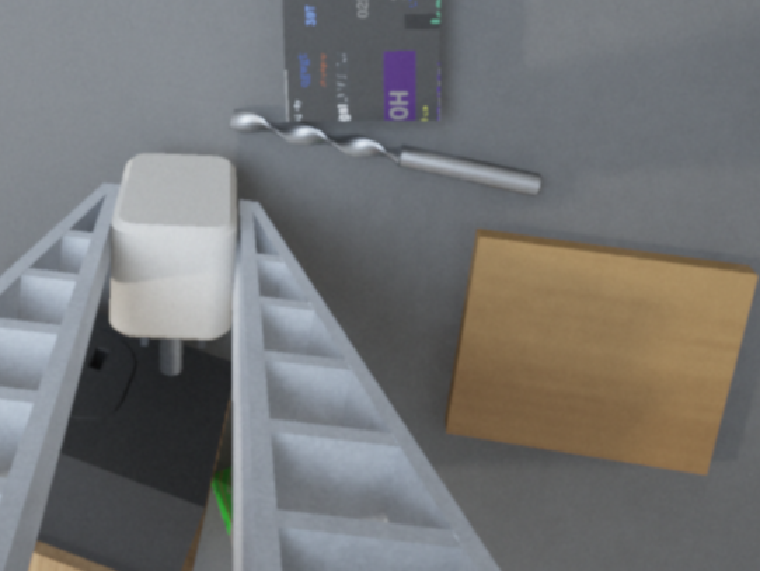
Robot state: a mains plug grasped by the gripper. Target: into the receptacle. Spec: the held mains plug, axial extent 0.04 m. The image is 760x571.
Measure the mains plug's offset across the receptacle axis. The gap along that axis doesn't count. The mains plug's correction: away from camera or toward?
Toward the camera.
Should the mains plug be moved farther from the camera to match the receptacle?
No
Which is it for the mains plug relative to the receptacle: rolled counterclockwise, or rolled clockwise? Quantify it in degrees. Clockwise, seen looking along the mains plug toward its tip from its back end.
Counterclockwise, 8 deg
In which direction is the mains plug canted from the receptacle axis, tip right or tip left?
Right
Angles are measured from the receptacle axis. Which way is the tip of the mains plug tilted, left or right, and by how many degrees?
Right, 15 degrees
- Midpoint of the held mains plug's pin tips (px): [172, 353]
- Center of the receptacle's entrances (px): [64, 361]
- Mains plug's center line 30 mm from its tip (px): [176, 229]
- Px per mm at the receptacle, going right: 4.7
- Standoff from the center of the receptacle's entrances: 5.2 mm
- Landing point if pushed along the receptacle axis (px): [165, 373]
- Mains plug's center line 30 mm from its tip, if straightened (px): [213, 236]
